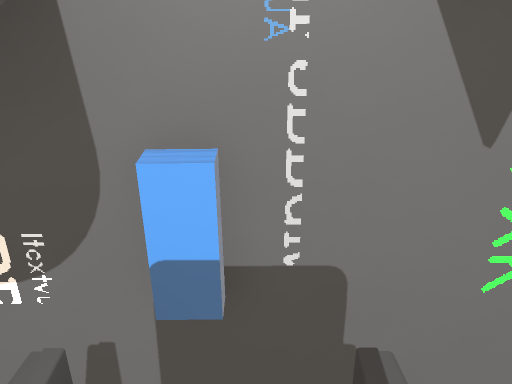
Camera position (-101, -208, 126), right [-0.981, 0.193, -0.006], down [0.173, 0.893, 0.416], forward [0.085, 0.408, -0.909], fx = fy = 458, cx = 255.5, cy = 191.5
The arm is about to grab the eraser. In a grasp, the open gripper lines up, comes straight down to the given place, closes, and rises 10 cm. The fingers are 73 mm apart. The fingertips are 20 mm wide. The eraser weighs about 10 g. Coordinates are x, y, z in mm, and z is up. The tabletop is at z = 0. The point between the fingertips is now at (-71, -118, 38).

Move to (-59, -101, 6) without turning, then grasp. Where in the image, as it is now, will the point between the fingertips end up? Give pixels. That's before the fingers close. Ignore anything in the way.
(198, 345)

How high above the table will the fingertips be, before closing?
6 mm

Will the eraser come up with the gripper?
No.

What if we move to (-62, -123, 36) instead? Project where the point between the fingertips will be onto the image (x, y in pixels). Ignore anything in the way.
(173, 364)
